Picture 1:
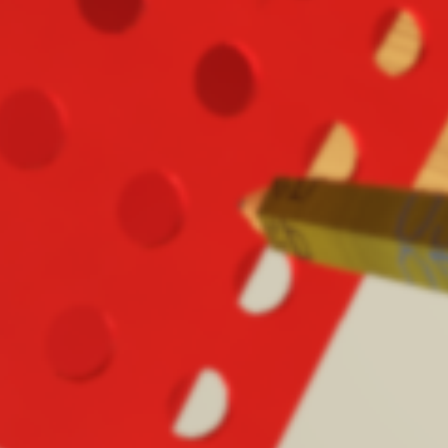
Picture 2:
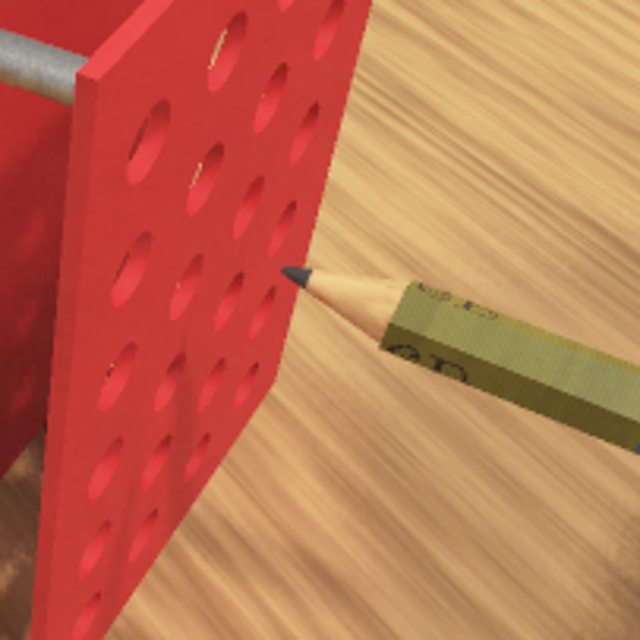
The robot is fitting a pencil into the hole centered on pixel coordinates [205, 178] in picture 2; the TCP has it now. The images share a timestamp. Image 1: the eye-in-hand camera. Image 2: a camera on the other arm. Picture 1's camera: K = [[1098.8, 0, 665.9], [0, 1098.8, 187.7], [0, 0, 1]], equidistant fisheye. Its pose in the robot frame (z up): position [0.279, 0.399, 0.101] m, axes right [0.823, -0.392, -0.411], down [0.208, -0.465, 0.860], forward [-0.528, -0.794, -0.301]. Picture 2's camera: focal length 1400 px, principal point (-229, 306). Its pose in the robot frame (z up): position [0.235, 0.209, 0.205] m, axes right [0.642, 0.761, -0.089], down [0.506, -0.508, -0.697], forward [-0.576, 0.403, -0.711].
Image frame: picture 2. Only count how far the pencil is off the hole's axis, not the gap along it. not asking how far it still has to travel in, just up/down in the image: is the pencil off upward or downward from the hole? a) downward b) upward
a

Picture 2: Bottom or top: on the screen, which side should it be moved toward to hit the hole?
top

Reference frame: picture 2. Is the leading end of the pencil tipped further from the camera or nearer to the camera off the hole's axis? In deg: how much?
nearer, 3 deg
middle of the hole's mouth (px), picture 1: (152, 209)
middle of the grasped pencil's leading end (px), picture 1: (241, 204)
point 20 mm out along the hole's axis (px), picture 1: (215, 232)
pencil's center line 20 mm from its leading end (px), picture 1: (322, 218)
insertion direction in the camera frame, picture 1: [-0.72, -0.11, 0.68]
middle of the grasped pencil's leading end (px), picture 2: (282, 269)
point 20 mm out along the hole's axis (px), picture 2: (370, 238)
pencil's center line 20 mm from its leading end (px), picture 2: (457, 338)
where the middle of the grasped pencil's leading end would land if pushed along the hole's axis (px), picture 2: (183, 230)
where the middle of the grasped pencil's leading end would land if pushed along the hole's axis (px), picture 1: (201, 192)

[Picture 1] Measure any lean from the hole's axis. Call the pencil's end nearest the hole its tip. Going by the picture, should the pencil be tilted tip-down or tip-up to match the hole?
tip-up
